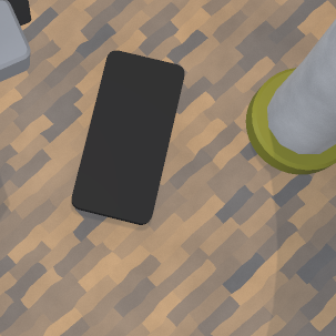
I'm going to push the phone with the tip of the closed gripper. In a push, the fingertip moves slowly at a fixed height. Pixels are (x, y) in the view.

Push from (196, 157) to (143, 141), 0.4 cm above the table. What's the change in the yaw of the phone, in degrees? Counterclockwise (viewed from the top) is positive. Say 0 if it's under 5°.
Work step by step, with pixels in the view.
In the view, it goes mostly left.
The center of mass is at (128, 136).
The push's line passes through the center of mass.
Pushing left, through the center of mass, slides it with almost no turn.
Answer: 0
